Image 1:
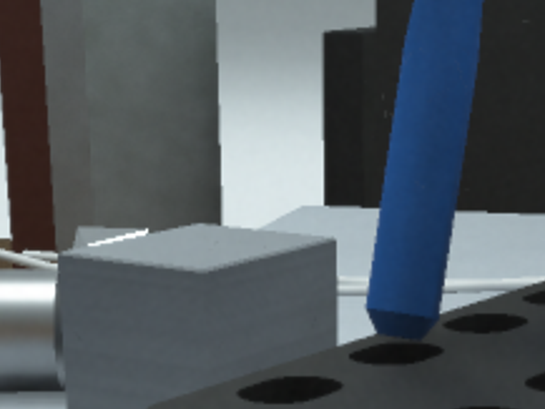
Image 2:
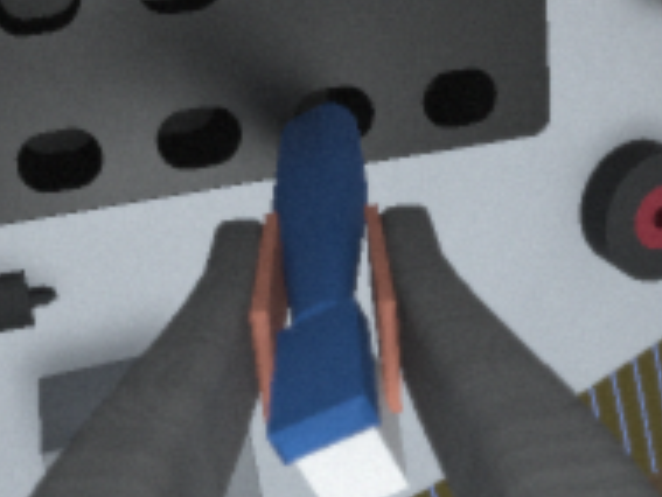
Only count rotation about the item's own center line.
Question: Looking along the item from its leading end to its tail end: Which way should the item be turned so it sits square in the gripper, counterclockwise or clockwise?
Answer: counterclockwise
